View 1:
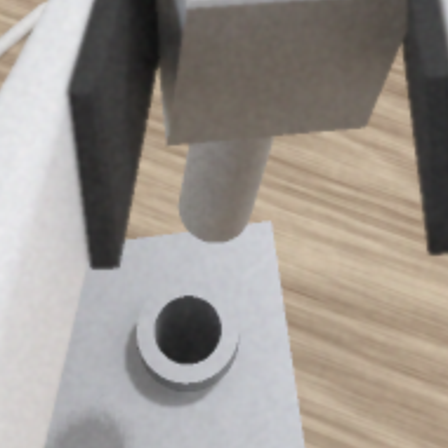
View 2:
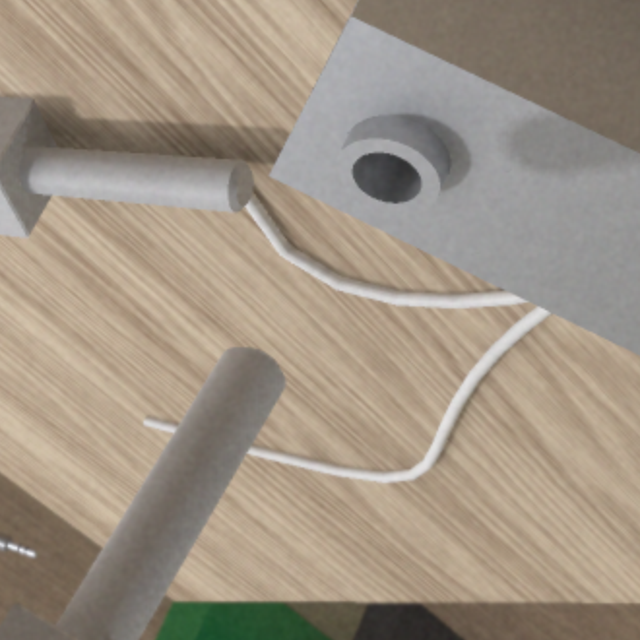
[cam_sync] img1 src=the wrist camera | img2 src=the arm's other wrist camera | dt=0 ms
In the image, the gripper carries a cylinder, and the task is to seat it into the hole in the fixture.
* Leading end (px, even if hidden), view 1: (214, 209)
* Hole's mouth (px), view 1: (187, 329)
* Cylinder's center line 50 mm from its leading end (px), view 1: (254, 43)
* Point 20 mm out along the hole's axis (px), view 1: (184, 280)
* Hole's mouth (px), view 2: (386, 178)
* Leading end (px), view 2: (257, 365)
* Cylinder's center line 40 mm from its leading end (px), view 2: (113, 605)
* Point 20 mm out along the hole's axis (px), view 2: (333, 292)
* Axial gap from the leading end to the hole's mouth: 32.4 mm
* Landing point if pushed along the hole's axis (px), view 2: (345, 180)
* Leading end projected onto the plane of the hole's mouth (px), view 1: (216, 296)
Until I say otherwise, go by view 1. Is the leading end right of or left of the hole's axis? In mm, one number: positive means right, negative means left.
4.3
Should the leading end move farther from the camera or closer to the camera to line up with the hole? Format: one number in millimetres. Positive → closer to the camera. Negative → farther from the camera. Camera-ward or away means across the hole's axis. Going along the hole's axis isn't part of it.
4.5
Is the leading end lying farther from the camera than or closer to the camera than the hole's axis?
Farther
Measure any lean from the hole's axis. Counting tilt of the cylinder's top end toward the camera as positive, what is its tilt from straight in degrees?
3°
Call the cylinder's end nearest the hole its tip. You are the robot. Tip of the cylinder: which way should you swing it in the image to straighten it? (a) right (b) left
a
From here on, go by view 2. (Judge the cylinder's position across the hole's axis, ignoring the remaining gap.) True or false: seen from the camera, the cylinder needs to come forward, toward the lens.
True
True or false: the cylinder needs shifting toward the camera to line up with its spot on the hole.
True
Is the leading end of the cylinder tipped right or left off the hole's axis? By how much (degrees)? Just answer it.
Right, 4°
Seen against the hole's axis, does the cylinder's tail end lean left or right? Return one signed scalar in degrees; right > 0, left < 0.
-4
